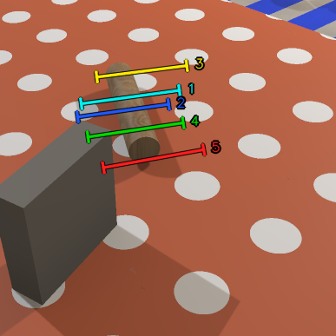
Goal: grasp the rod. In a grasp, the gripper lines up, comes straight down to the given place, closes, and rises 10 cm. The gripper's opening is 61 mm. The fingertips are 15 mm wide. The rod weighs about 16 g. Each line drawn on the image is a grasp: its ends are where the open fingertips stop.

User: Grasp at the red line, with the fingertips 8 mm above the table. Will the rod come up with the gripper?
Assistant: No
